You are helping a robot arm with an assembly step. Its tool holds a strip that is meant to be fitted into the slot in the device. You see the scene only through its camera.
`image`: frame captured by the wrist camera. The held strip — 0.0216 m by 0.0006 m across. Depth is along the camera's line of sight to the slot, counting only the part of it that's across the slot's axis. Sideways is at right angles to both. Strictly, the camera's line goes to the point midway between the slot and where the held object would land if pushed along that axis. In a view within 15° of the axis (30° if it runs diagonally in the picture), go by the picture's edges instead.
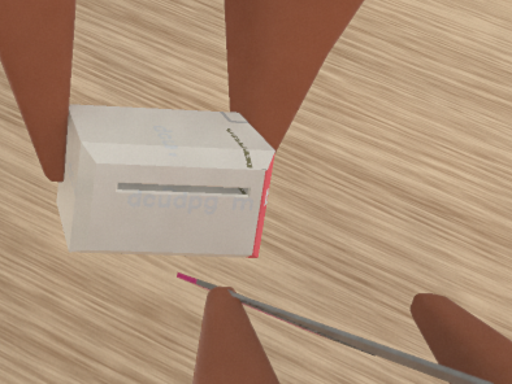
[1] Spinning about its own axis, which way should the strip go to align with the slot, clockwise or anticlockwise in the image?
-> It should go anticlockwise.
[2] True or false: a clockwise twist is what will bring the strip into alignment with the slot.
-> False
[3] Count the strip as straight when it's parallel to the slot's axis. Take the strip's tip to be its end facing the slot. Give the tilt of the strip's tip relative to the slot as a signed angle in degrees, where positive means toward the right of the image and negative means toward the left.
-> -28°
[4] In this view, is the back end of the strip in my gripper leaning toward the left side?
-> No
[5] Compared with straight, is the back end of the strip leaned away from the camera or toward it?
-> Toward the camera
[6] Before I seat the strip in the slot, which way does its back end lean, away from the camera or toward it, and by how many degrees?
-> Toward the camera, by 16 degrees.
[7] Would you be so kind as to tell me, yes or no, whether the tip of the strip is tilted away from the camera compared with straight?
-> Yes
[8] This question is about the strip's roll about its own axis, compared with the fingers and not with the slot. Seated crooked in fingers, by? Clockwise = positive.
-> +19°
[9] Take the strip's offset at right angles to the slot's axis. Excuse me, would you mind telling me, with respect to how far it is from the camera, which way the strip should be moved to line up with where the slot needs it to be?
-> Nearer the camera
